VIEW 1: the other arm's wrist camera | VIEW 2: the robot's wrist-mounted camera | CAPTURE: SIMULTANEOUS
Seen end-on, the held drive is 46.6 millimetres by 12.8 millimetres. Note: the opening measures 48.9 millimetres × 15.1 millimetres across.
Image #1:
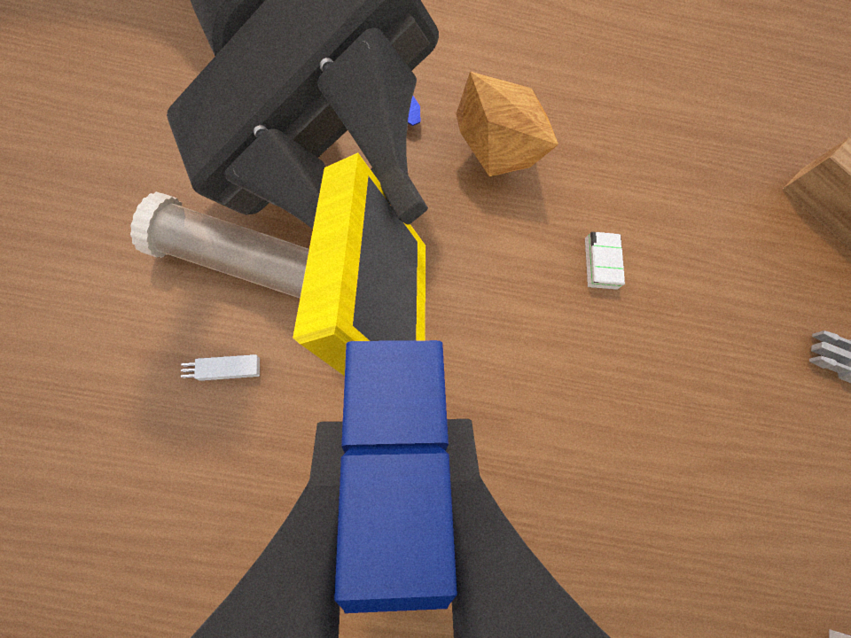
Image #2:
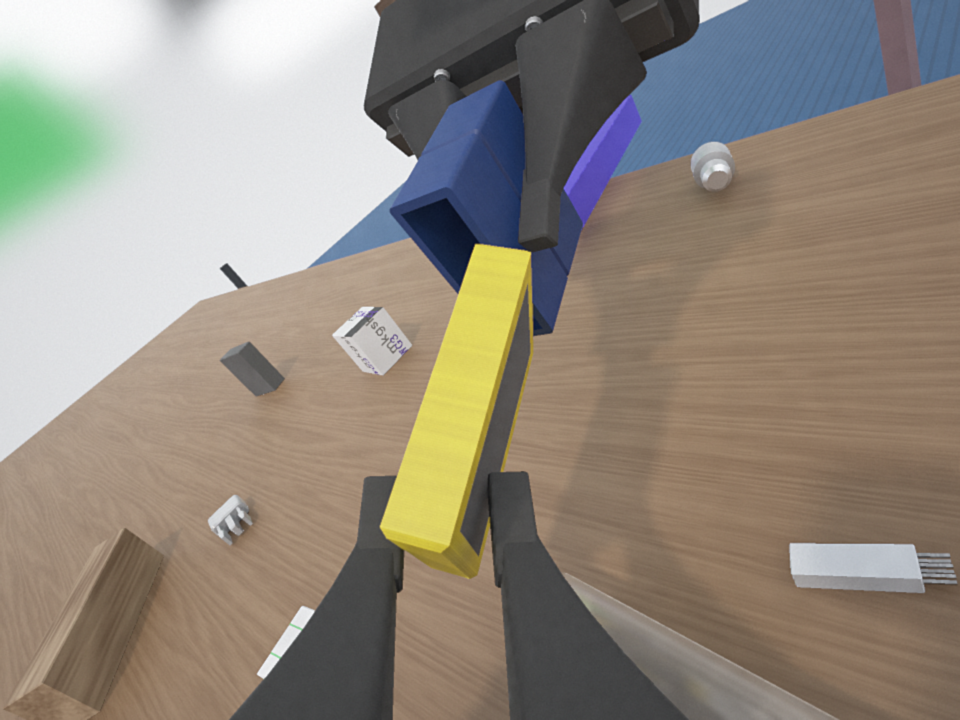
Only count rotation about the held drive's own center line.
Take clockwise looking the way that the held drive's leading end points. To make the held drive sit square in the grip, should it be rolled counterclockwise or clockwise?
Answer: Clockwise

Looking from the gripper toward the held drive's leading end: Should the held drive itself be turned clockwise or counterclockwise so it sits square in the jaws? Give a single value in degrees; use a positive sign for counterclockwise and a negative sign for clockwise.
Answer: -9
